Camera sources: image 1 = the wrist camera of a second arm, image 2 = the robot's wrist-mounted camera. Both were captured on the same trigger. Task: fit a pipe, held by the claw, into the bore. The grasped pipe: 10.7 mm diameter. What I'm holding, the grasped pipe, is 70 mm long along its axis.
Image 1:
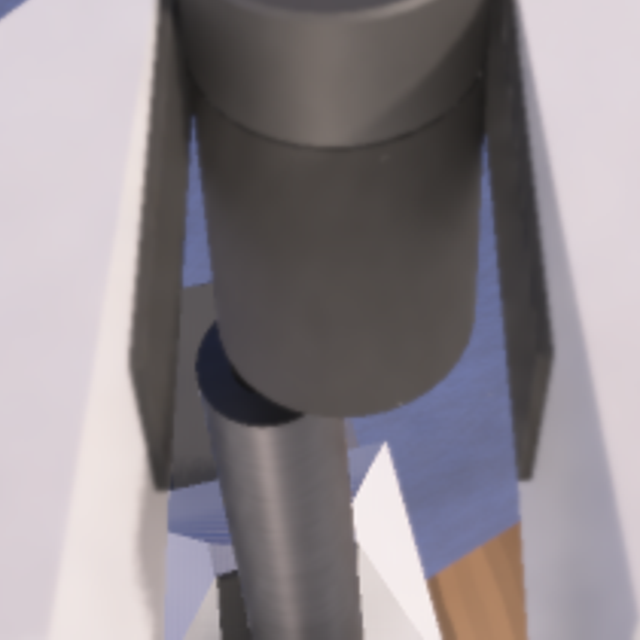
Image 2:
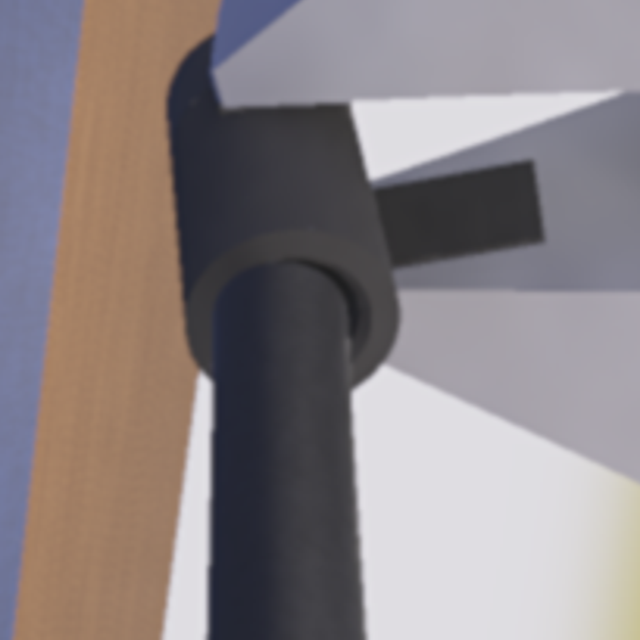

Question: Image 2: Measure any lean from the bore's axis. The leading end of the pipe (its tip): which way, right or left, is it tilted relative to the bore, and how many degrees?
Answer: Right, 5°
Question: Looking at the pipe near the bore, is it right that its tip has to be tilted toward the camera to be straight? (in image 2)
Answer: No
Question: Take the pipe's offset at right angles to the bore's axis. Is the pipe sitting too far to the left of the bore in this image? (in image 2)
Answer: Yes
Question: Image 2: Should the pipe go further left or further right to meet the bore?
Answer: right
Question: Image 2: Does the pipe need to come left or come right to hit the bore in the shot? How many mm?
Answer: Right, 1.0 mm
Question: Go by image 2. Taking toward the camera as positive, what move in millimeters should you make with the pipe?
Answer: -5.9 mm
